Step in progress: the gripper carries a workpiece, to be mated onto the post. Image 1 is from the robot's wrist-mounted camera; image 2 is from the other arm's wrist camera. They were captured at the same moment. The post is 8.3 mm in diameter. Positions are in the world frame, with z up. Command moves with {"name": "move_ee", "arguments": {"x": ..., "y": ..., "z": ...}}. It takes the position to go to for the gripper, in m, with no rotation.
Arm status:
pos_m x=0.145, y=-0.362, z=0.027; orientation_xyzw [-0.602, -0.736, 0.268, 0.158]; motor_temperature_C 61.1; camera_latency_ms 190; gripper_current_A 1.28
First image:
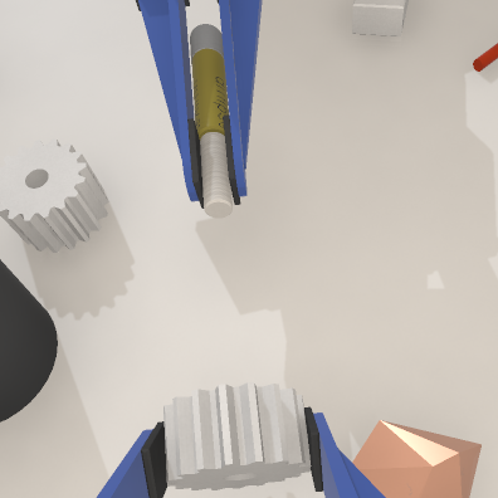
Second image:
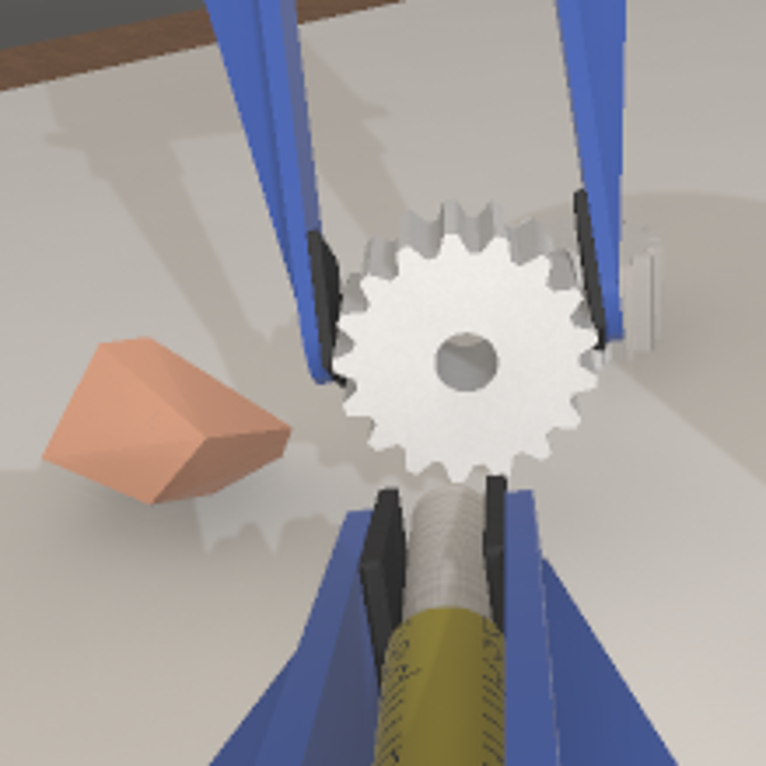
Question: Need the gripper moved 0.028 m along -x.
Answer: {"name": "move_ee", "arguments": {"x": 0.117, "y": -0.362, "z": 0.027}}
